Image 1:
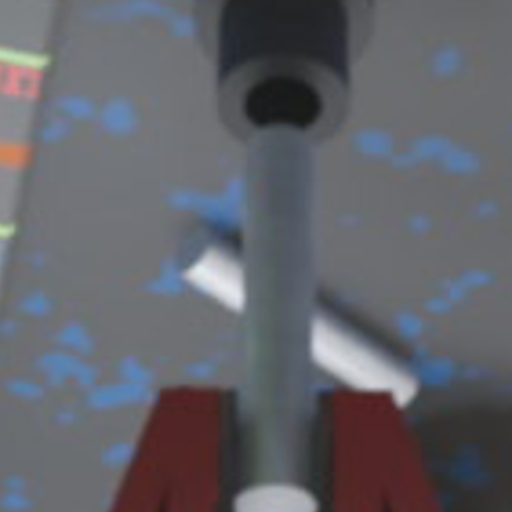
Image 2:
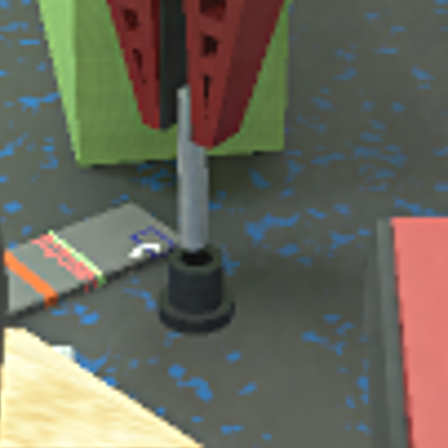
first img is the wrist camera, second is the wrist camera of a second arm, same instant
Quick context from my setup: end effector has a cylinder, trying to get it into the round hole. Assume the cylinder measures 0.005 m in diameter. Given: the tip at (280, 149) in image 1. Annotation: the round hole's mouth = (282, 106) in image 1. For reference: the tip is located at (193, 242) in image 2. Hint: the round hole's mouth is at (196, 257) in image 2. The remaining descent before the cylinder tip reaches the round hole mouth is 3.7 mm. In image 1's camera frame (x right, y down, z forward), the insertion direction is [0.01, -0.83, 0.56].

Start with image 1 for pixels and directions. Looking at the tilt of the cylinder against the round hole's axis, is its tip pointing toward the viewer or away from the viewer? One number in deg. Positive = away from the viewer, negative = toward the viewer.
-1
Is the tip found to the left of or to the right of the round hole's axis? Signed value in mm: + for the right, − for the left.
-0.2
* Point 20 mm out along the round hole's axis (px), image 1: (280, 319)
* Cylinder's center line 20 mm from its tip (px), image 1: (277, 373)
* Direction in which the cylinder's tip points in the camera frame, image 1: [0.01, -0.84, 0.54]
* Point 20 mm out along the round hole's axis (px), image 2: (197, 161)
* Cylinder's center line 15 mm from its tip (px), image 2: (192, 170)
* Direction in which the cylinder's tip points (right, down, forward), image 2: [0.01, 0.83, 0.55]
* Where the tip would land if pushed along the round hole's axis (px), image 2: (193, 259)
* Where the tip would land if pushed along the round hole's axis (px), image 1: (280, 112)
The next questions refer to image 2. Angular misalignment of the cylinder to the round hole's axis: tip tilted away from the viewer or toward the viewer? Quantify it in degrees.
1 degree away
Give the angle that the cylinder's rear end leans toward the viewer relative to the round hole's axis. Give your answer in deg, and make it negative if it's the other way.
+1
